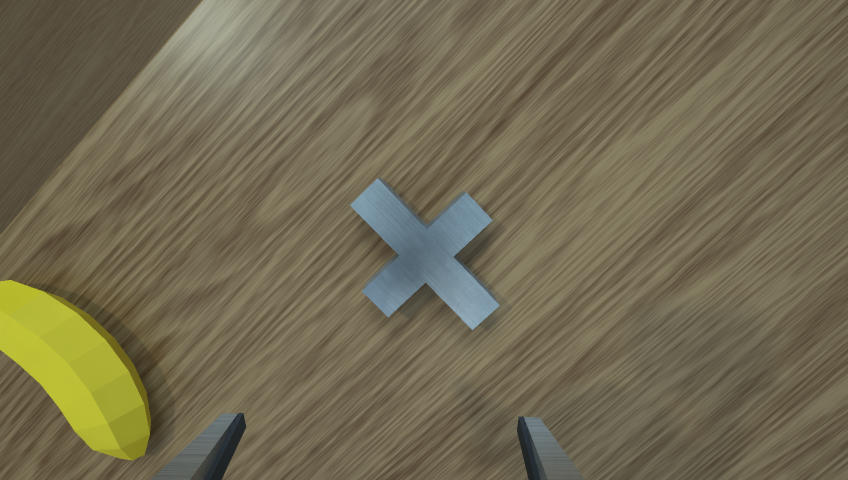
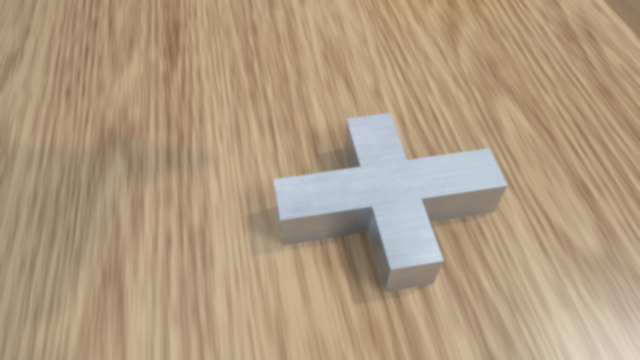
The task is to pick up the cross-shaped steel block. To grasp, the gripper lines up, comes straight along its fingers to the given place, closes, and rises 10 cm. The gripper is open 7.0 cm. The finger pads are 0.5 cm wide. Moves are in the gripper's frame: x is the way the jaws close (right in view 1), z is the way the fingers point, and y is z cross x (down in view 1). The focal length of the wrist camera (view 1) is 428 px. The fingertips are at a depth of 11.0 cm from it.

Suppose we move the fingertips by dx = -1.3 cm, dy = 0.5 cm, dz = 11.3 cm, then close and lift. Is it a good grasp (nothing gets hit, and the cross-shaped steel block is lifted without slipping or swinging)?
No

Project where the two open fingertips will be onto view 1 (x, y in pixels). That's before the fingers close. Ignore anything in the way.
(306, 249) and (445, 251)

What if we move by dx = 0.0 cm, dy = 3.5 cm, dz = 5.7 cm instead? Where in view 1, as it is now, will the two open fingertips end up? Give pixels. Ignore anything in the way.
(312, 372) and (481, 374)

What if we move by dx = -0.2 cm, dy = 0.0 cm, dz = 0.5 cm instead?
(245, 403) and (506, 406)

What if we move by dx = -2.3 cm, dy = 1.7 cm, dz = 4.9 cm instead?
(240, 350) and (425, 353)
